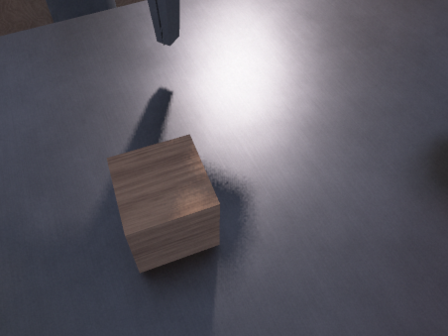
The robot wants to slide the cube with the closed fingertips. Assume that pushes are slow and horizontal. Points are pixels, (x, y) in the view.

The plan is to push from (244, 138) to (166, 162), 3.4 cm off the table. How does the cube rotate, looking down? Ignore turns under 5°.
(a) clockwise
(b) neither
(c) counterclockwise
c
